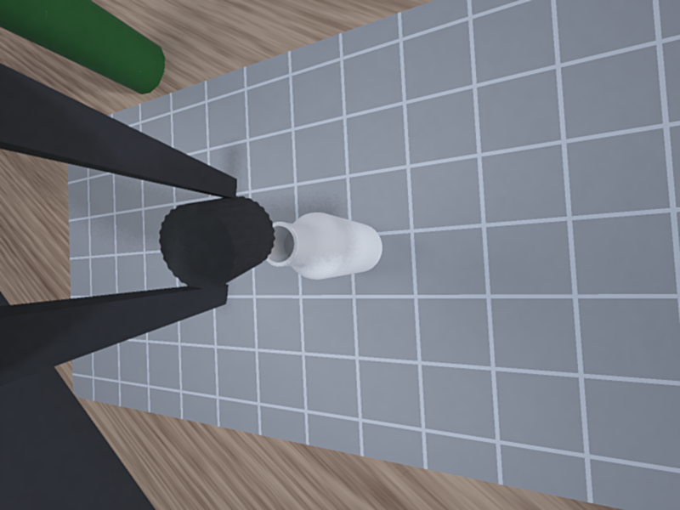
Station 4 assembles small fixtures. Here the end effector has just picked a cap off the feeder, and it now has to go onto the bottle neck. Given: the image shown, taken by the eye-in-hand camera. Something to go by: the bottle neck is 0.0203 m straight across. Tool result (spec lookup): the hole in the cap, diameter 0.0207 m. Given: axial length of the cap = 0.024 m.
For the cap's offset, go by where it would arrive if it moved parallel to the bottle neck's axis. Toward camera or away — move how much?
2.6 mm away from the camera.
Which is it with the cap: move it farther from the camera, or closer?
Move it farther from the camera, 2.6 mm.
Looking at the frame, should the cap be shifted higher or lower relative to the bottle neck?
Lower
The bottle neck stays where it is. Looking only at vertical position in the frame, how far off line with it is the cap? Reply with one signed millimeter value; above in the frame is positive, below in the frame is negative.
+3.7 mm
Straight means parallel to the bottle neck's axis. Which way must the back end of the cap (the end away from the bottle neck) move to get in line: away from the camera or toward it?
Away from the camera
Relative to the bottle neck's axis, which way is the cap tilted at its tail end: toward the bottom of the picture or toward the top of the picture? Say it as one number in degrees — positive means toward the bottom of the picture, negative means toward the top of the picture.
15
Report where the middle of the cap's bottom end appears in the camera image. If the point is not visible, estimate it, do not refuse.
[242, 232]
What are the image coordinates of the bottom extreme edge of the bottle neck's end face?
[276, 265]
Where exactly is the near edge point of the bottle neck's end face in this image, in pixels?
[297, 245]
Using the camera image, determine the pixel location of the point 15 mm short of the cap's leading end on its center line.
[216, 241]
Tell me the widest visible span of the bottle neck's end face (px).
43
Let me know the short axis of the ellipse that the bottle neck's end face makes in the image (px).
36
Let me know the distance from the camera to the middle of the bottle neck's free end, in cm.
14.3 cm
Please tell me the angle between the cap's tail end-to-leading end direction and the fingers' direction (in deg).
16
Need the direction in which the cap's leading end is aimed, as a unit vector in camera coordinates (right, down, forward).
[0.28, -0.25, 0.93]
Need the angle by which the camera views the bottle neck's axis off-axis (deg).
33
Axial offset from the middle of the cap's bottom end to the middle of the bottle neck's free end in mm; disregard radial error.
27.8 mm
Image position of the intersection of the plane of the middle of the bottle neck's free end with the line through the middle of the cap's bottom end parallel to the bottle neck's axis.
[283, 236]
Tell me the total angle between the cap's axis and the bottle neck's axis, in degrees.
16
